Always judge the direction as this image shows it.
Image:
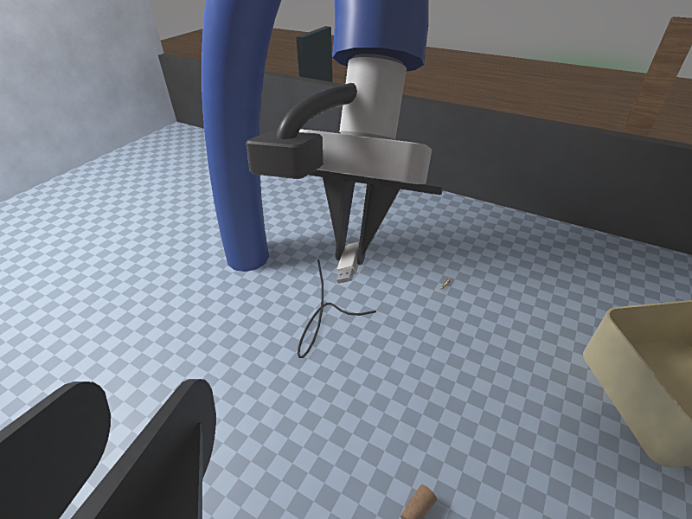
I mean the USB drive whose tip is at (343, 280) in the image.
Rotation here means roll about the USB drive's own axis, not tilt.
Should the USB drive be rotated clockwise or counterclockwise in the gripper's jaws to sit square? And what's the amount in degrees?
Clockwise, 22 degrees

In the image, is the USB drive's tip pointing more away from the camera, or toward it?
Toward
